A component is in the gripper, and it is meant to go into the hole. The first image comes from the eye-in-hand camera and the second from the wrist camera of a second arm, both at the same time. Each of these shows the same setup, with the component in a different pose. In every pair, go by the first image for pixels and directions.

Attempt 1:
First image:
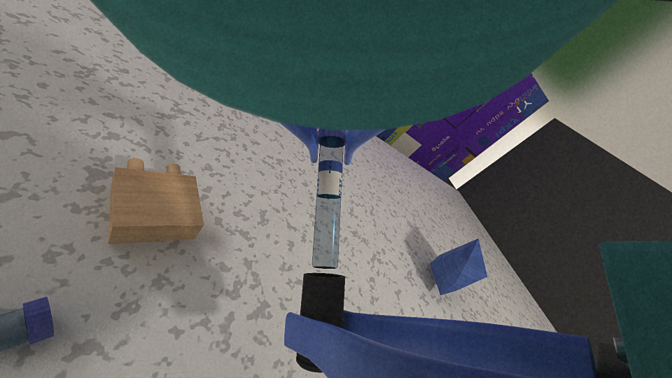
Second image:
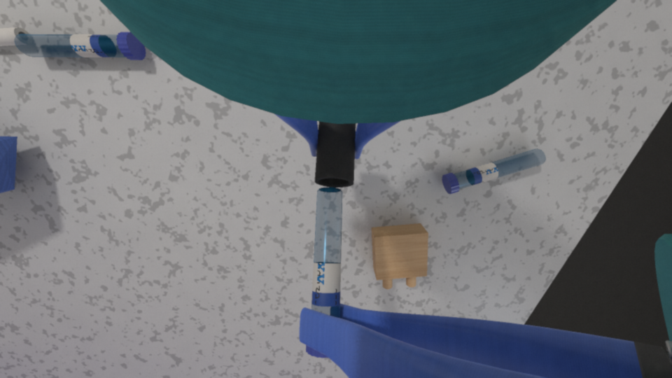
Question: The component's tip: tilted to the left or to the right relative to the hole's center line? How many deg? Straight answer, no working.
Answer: 1° right
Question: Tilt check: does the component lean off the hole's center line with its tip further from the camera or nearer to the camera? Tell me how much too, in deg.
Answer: 1° further
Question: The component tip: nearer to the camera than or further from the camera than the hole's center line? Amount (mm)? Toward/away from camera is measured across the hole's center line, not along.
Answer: 3 mm further
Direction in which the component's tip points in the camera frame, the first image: [-0.05, 0.97, -0.22]
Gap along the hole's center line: 3 mm

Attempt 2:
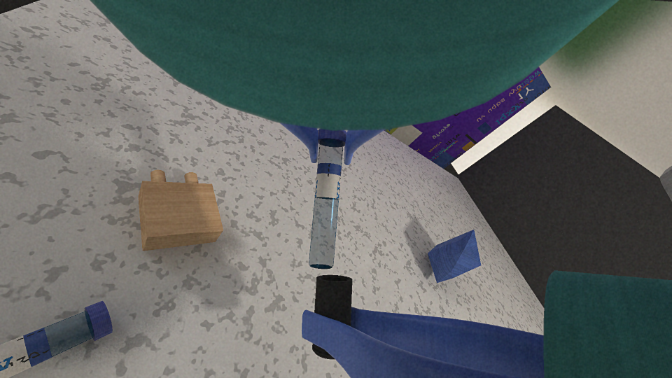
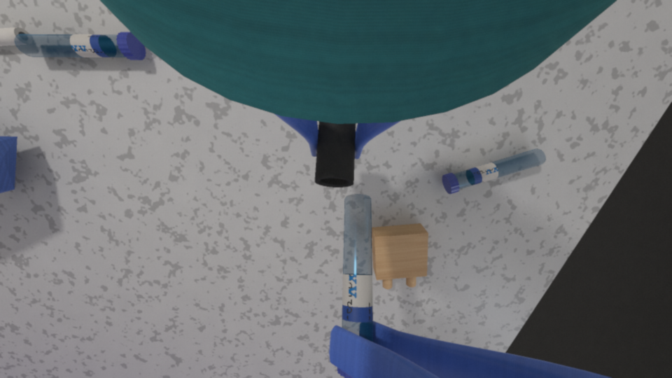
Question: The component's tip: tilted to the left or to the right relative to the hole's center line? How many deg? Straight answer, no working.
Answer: 2° left
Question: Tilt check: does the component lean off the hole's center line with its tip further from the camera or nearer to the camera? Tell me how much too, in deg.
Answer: 3° further
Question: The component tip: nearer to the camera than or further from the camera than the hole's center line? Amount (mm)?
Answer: 9 mm nearer
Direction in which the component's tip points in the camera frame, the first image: [-0.08, 0.99, -0.11]
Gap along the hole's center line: 7 mm
